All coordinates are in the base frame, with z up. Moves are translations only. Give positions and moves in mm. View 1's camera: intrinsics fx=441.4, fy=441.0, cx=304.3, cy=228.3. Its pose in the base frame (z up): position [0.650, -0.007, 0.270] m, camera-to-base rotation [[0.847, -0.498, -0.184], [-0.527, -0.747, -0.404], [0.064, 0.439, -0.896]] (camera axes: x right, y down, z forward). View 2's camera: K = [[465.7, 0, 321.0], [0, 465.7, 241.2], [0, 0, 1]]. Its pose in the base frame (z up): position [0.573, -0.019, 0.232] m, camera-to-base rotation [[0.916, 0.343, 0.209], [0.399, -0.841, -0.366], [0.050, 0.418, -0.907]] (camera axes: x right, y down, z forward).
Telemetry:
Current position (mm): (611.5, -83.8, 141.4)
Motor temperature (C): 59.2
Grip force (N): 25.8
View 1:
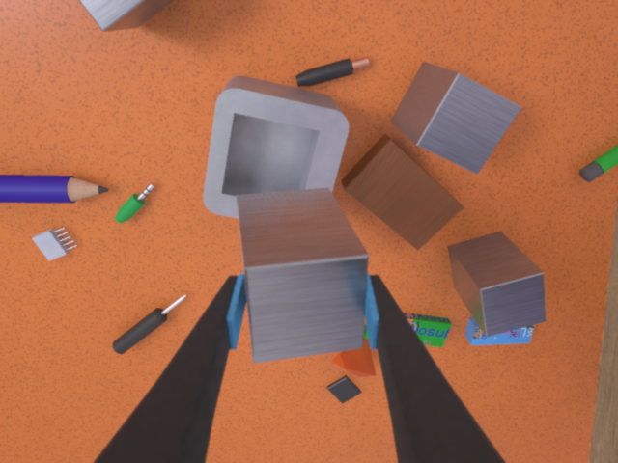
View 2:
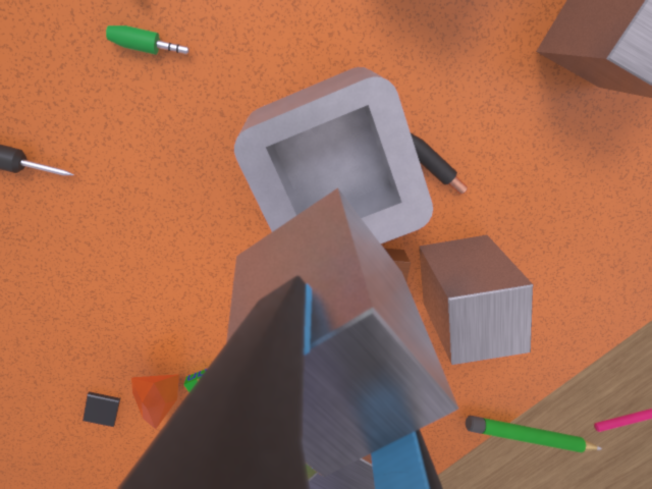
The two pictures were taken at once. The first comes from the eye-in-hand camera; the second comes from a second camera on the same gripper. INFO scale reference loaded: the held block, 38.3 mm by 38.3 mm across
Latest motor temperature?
59.2 C
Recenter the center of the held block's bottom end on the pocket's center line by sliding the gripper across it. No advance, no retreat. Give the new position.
(613.8, -67.7, 141.4)
